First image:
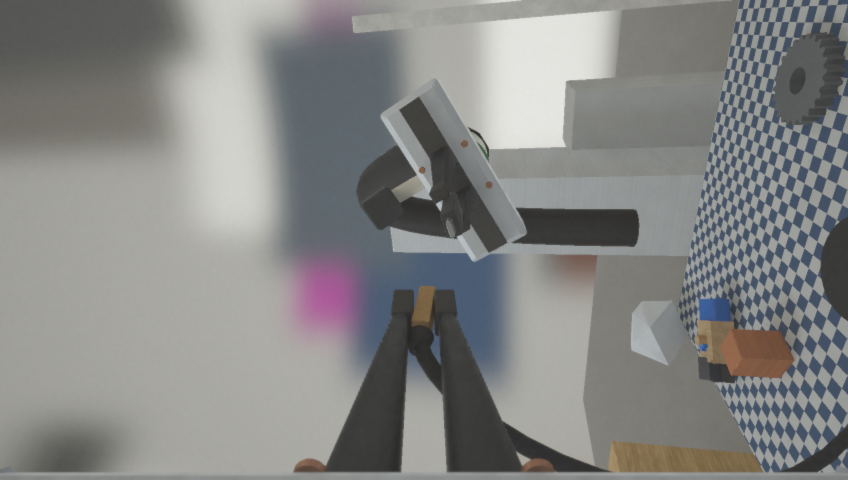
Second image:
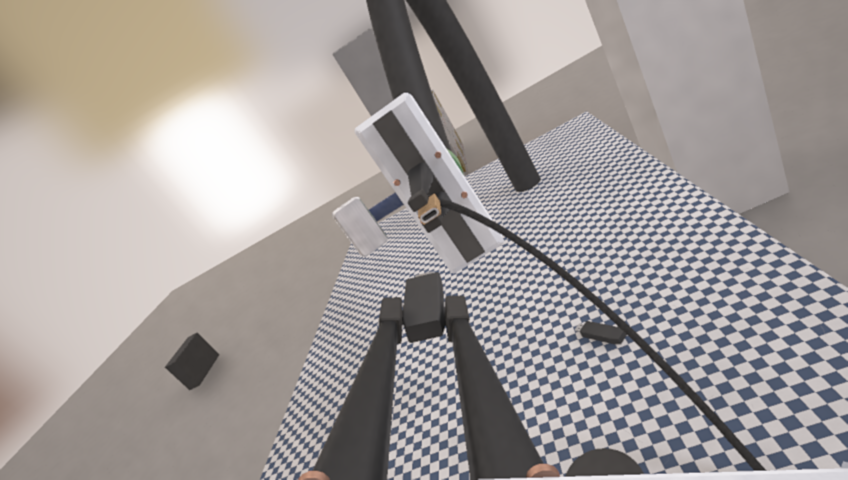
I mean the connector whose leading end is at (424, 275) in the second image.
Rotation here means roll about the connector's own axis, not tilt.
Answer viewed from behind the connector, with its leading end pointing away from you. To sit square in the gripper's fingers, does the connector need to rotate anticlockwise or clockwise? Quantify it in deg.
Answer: Clockwise, 13°
